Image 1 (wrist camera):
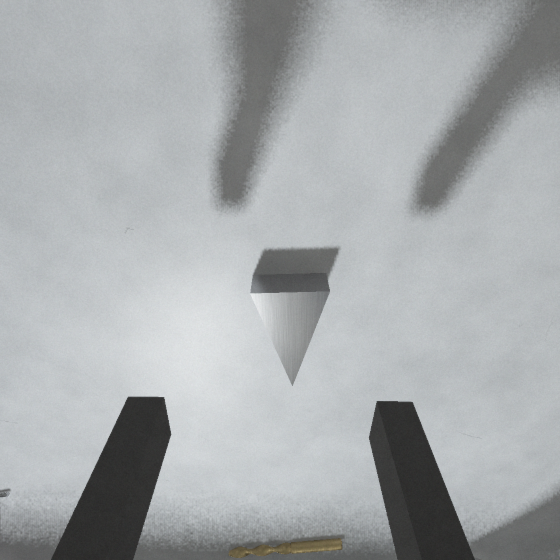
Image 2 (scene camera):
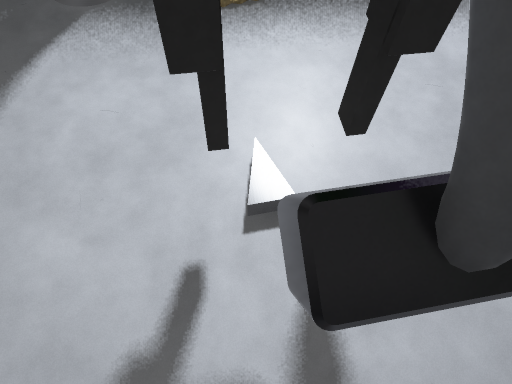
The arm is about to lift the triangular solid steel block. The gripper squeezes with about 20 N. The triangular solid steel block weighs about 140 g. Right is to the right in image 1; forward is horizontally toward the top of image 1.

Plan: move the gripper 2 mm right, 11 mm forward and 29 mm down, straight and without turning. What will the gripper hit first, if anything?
Nothing

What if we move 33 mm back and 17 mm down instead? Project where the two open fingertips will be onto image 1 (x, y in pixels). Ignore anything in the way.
[191, 433] and [353, 436]

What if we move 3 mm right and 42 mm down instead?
[200, 336] and [357, 339]

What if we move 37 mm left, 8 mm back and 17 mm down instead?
[88, 393] and [265, 396]
